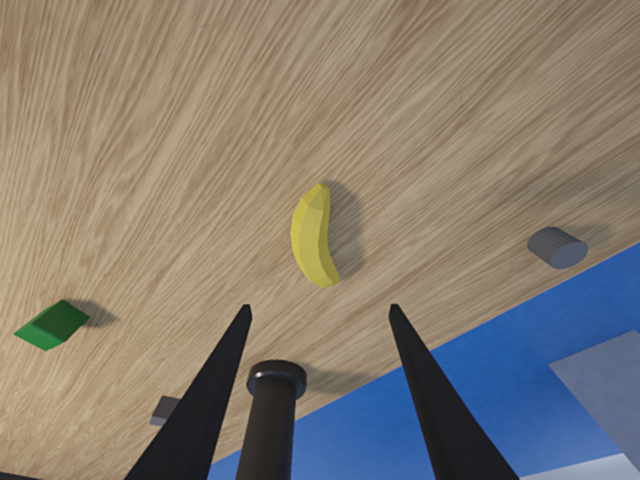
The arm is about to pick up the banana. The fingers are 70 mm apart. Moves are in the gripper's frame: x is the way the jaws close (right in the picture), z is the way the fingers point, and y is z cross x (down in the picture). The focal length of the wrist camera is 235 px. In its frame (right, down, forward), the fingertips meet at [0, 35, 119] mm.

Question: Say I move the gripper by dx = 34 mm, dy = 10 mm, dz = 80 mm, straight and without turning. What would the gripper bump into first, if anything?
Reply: Nothing

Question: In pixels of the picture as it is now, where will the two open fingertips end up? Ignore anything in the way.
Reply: [319, 241] and [405, 241]

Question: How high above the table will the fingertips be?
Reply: 37 mm

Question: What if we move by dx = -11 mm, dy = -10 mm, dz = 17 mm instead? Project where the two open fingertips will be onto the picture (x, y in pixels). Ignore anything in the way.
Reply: [235, 274] and [364, 273]

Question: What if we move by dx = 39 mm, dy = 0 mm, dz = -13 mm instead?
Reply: [328, 332] and [481, 332]
